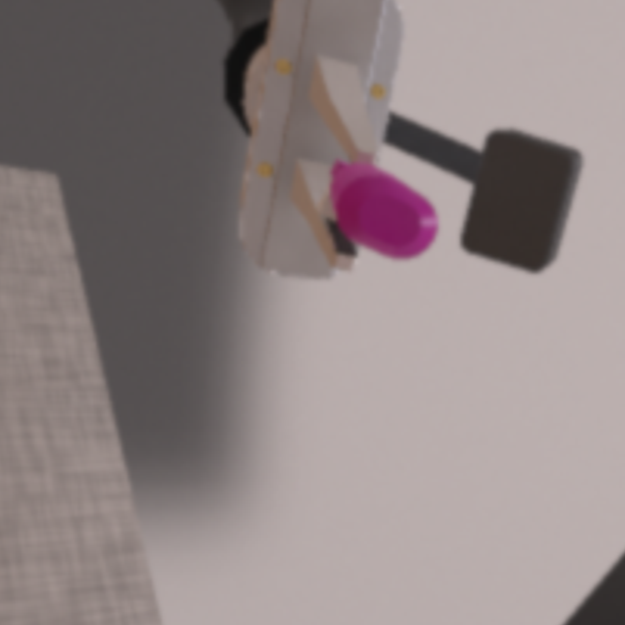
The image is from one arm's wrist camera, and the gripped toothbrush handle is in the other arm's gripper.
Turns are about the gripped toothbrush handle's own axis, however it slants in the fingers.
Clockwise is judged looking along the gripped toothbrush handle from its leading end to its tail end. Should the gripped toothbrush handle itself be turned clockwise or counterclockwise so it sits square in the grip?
counterclockwise
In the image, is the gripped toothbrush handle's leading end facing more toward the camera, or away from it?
toward
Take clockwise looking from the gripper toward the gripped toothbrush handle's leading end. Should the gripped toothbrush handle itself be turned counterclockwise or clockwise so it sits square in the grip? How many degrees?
15 degrees clockwise
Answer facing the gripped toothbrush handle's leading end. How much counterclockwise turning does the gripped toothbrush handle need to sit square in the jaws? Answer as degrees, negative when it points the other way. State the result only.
15
